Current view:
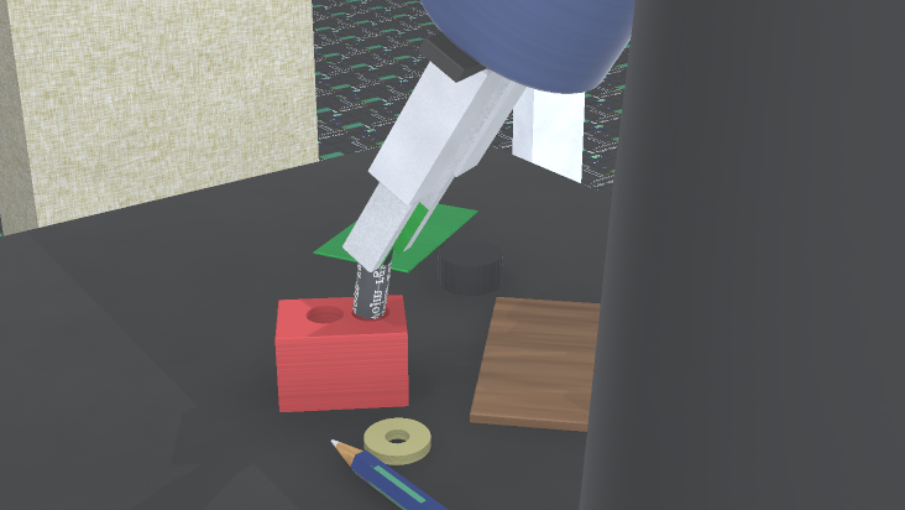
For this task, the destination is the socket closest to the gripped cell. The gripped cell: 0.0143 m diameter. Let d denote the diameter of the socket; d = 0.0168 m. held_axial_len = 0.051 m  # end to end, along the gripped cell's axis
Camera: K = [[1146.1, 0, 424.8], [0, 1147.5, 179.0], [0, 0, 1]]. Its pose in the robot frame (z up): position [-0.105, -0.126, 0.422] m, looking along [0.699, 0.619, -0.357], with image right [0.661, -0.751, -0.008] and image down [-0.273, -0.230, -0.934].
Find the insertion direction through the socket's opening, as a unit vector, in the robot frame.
[0.00, 0.00, -1.00]

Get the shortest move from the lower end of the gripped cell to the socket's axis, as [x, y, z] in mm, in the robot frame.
[0.8, -0.4, 0.0]

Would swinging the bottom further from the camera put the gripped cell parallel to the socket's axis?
no

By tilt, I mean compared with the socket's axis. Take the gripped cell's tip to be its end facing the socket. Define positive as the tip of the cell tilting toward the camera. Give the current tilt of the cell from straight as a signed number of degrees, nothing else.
-9

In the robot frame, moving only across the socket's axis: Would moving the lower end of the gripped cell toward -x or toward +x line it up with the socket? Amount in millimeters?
+x, 0.8 mm

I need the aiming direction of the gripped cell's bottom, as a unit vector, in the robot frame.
[0.03, 0.20, -0.98]
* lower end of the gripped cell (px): (368, 309)
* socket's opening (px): (370, 312)
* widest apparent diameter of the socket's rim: 38 px
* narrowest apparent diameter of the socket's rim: 18 px
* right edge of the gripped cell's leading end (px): (384, 310)
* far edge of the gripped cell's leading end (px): (368, 300)
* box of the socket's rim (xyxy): [351, 303, 389, 321]
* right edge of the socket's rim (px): (389, 311)
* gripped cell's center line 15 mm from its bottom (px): (372, 281)
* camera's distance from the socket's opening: 50.9 cm
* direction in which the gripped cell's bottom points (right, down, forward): [-0.13, 0.86, 0.49]
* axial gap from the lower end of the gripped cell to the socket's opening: 1.5 mm
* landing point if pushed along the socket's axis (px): (368, 312)
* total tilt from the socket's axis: 12 degrees
